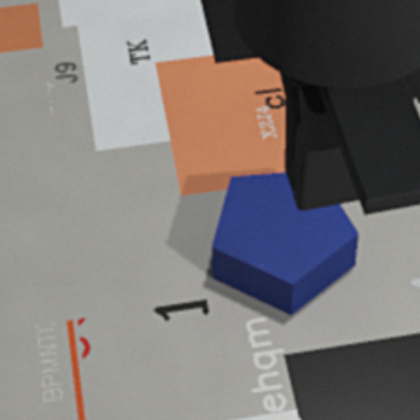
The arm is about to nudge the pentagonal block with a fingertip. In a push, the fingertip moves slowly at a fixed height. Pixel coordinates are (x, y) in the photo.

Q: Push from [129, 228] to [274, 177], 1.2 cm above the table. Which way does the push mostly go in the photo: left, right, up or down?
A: right

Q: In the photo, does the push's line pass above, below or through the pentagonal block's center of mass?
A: Above it

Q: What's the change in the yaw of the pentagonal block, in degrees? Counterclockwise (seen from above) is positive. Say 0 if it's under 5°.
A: -41
